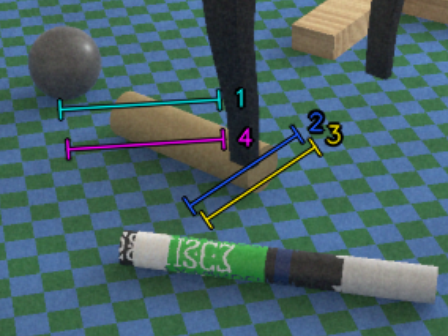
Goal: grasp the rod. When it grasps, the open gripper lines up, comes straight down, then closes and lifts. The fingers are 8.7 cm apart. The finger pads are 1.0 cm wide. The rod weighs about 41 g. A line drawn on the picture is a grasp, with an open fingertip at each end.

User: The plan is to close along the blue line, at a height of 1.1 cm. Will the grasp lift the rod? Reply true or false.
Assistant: true
